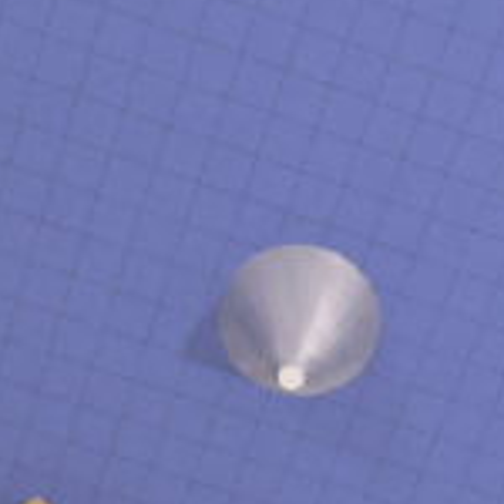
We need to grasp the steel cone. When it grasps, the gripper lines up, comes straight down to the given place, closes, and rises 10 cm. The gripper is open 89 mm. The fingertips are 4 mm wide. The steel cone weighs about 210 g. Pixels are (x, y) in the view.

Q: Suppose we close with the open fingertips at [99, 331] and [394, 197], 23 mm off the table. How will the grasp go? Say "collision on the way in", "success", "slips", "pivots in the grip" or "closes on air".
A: closes on air
